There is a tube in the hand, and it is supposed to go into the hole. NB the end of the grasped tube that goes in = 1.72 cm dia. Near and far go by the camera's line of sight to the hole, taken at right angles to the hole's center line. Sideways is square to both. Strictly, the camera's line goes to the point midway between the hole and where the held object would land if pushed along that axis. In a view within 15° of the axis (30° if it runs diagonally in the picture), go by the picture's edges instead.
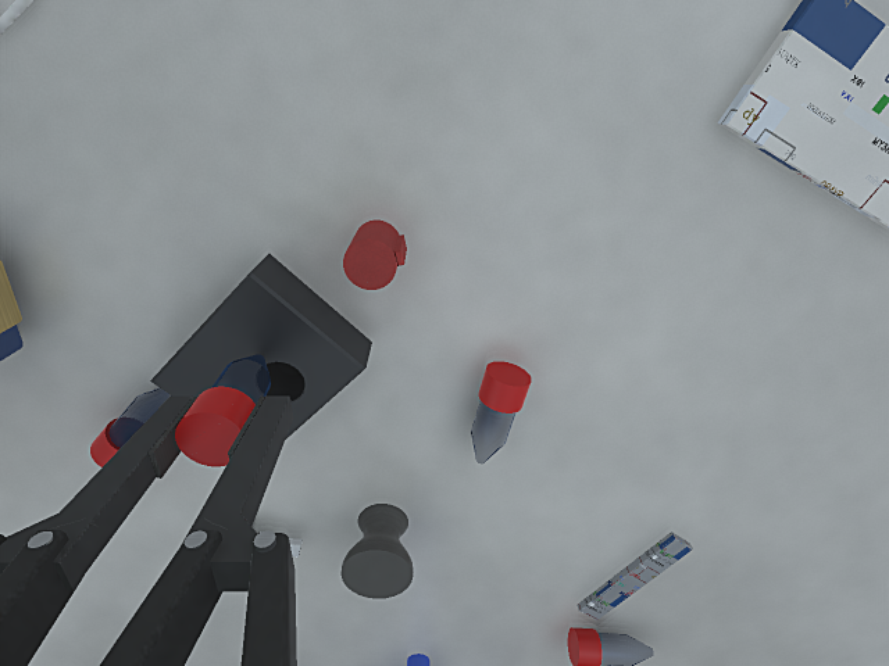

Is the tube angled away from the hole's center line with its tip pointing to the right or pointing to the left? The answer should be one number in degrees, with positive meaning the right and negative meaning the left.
-1

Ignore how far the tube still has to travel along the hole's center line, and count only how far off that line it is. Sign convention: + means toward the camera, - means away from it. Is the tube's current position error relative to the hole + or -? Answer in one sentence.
The error is +.

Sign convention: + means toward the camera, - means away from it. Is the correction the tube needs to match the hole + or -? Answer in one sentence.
The correction is -.

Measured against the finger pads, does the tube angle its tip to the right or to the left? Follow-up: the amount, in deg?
2 degrees left

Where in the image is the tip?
(259, 358)

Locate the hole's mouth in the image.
(280, 383)

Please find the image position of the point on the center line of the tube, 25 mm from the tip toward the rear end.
(238, 393)

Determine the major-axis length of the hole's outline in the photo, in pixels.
49

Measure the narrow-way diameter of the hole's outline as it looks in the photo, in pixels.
39

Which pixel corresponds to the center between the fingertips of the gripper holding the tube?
(232, 407)

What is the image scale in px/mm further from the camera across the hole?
2.0

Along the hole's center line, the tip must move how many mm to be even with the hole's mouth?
2.2 mm

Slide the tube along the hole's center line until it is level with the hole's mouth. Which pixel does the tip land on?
(261, 356)
